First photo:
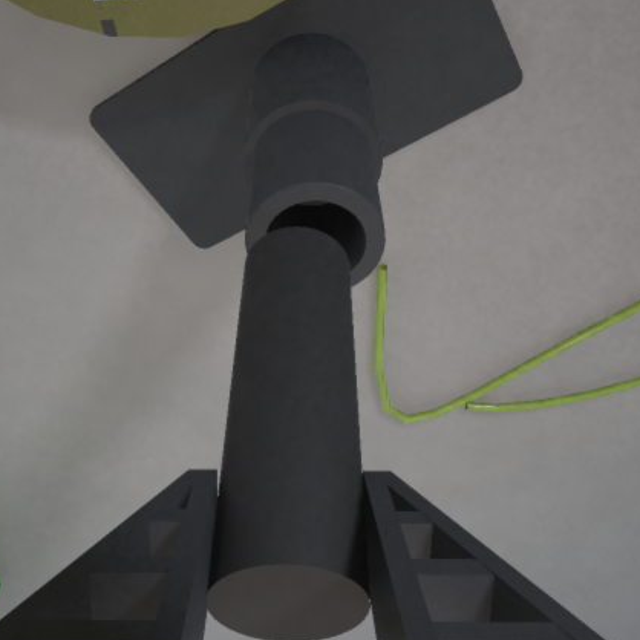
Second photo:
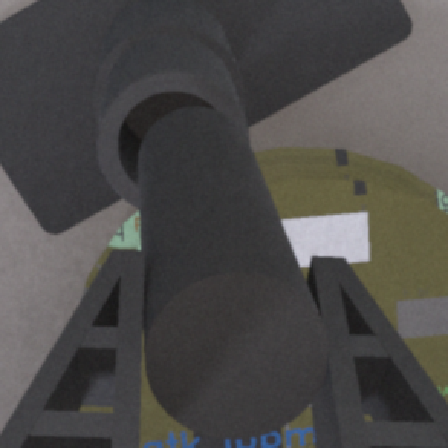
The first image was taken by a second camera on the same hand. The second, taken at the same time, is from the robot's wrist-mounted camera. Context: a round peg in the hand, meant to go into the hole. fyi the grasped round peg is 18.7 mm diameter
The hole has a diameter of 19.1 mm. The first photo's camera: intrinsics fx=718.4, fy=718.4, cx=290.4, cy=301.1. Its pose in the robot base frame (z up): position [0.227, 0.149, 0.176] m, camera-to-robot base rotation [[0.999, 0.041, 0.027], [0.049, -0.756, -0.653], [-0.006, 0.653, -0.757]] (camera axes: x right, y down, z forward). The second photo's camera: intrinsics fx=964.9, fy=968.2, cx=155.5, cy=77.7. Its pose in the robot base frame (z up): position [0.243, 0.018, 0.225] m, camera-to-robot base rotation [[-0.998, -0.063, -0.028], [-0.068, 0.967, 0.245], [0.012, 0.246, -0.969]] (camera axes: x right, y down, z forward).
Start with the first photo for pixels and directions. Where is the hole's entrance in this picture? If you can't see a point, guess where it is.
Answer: [315, 243]
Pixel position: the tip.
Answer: [297, 269]
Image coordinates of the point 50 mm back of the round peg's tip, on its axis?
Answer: [290, 519]
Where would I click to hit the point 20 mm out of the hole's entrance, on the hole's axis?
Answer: [317, 315]
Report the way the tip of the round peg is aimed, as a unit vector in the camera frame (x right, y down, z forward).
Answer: [0.02, -0.66, 0.75]
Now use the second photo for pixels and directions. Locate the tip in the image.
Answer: [195, 162]
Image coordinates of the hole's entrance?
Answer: [173, 145]
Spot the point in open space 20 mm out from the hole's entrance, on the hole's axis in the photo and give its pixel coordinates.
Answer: [177, 186]
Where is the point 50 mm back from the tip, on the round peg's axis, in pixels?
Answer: [226, 306]
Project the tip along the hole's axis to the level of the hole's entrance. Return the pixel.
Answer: [192, 146]
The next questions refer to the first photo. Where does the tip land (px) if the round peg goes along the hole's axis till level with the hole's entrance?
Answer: [297, 242]
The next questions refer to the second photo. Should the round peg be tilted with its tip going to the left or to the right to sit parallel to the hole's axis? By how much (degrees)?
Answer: Right, 1.1°
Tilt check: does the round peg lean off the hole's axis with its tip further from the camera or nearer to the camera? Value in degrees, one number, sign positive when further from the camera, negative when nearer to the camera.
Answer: +0.4
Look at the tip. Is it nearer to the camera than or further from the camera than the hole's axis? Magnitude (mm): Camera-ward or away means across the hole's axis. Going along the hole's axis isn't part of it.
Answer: Further, 0.7 mm
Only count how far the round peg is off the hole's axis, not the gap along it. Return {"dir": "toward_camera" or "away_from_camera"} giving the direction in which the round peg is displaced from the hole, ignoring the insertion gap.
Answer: {"dir": "away_from_camera"}
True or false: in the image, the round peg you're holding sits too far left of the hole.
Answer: False
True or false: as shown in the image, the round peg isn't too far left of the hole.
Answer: True
